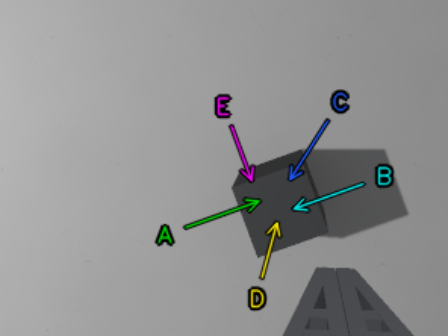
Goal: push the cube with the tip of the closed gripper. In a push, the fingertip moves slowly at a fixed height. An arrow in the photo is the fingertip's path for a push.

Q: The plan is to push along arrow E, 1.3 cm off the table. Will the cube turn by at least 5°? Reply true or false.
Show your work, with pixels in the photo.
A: The push goes from (231, 126) to (251, 180).
In the photo, it goes mostly down.
The center of mass is at (281, 199).
The push's line passes left of the center of mass.
Pushing down, left of the center of mass, turns it counterclockwise.
Answer: true
